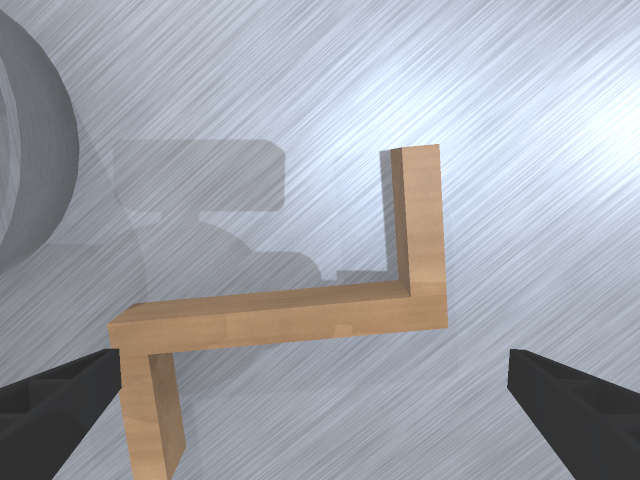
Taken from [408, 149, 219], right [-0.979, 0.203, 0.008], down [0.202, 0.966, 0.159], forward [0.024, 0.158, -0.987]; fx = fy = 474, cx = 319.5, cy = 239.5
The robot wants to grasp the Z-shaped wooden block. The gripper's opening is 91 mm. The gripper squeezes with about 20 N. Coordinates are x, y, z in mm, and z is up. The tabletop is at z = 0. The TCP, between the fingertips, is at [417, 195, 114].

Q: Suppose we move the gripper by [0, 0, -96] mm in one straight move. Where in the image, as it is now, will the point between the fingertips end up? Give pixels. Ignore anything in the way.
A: [315, 273]

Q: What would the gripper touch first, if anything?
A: The Z-shaped wooden block
